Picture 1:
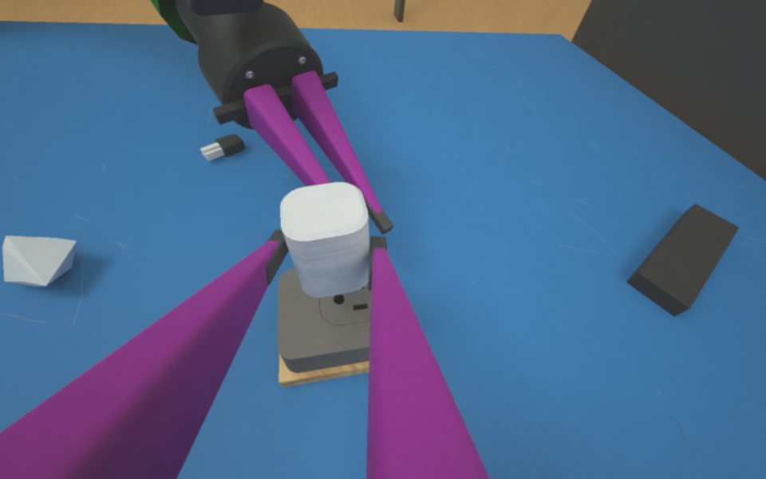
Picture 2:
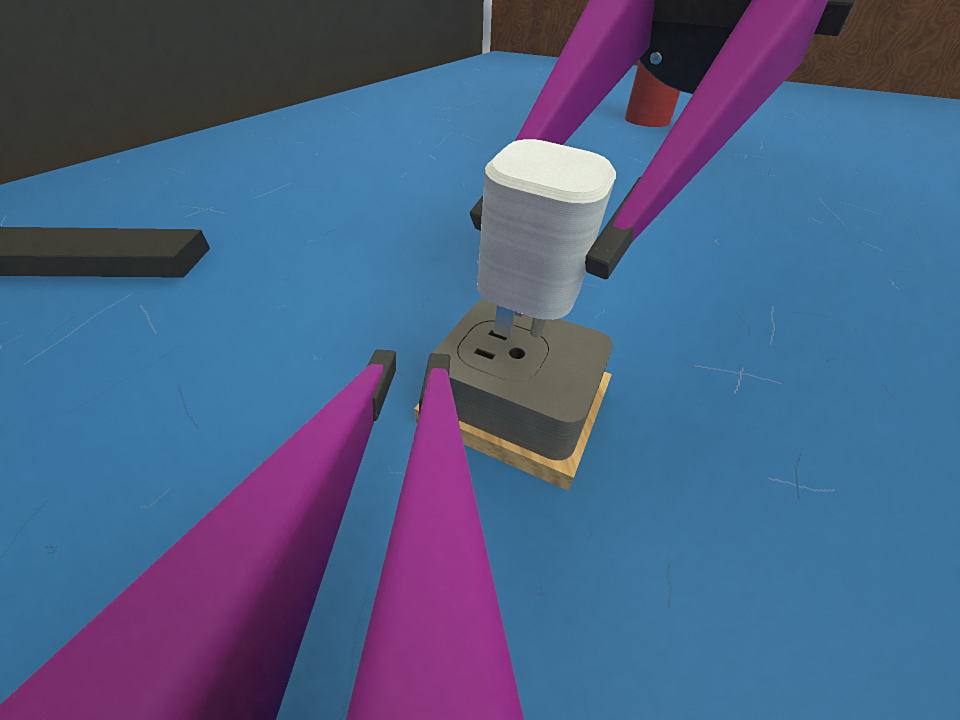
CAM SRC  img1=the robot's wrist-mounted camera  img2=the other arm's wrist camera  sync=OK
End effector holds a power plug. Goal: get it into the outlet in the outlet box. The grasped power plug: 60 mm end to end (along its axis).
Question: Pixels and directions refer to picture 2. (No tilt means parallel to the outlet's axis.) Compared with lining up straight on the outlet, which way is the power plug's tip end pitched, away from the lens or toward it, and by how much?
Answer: Away from the lens, 5°
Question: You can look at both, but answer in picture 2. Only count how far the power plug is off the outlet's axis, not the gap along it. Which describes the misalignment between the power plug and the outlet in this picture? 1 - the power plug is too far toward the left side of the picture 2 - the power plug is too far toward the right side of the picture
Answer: 2
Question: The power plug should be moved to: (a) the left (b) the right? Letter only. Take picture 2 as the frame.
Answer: a
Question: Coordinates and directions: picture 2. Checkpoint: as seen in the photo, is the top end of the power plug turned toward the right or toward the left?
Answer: right
